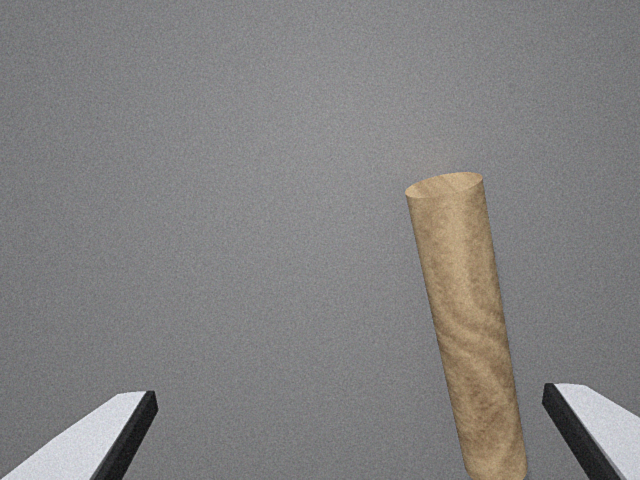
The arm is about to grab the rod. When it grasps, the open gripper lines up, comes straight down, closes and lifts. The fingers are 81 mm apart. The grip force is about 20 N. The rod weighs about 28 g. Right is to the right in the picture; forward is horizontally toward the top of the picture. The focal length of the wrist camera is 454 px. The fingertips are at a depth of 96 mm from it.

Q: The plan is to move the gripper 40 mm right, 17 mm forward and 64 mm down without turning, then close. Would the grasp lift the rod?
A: Yes.
